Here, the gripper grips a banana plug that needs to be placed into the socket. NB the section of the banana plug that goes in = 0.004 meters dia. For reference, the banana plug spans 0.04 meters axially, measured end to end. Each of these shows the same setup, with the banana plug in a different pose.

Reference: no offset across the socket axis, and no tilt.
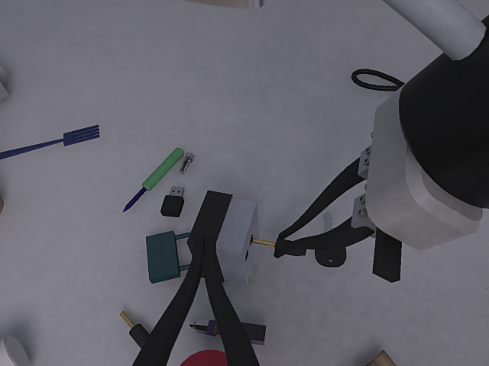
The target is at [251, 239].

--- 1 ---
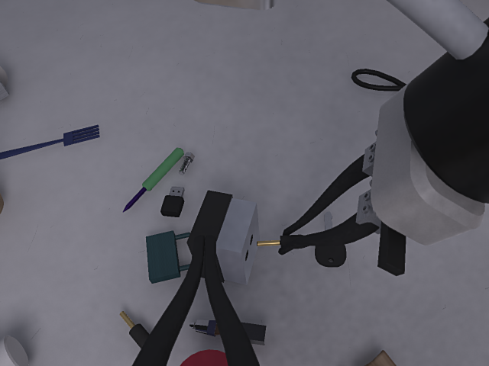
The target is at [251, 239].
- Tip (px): [256, 243]

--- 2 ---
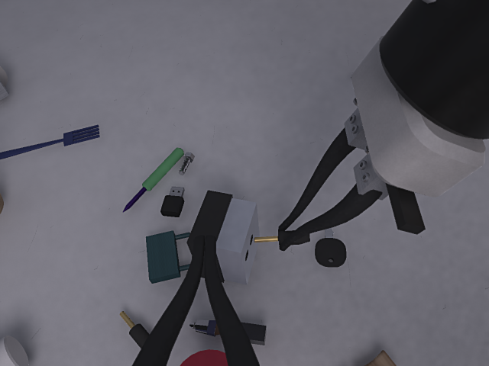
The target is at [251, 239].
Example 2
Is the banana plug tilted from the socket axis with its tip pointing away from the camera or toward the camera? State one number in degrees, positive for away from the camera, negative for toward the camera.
-3.6
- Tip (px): [254, 240]

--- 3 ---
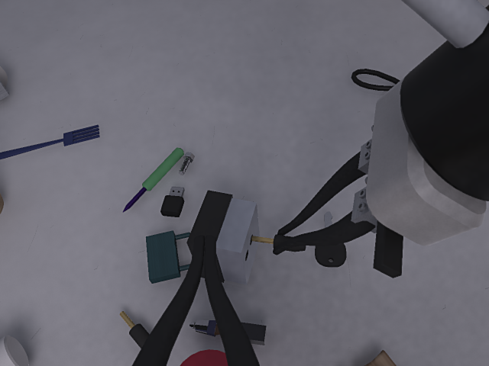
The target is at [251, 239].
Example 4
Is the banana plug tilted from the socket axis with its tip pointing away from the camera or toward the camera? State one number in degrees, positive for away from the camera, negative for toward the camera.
7.1
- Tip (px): [251, 238]

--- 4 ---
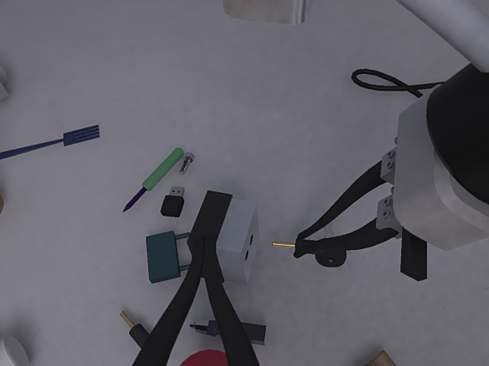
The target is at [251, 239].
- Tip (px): [272, 243]

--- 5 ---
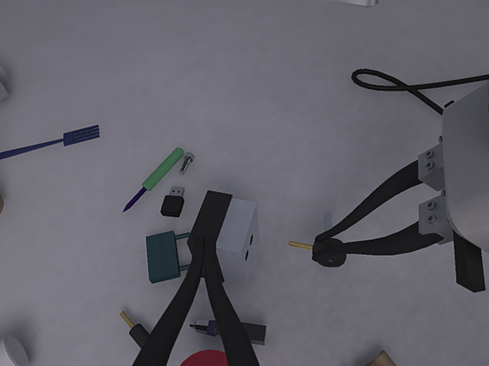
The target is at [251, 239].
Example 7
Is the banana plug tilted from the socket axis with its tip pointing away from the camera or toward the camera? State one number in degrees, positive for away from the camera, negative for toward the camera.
3.6
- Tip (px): [289, 243]

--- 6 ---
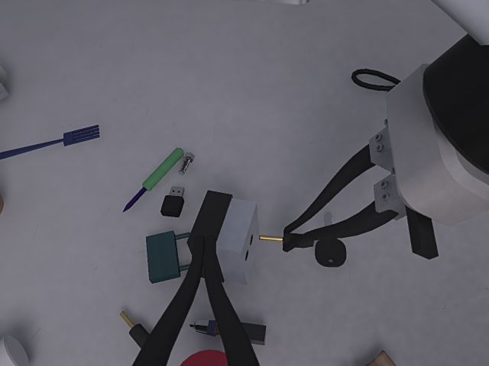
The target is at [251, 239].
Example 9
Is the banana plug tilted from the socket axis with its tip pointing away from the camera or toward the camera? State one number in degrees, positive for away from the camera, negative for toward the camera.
-6.8
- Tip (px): [259, 237]

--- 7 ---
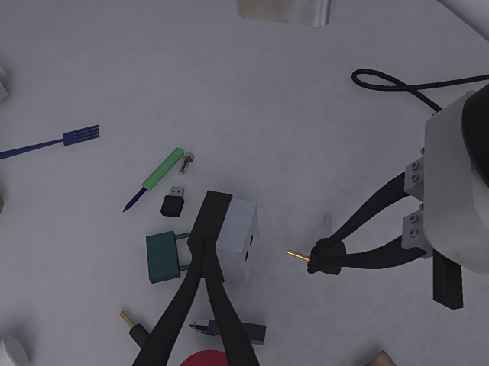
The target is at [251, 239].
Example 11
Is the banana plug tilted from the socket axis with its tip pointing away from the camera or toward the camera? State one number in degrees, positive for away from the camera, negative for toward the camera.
-13.7
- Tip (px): [286, 251]
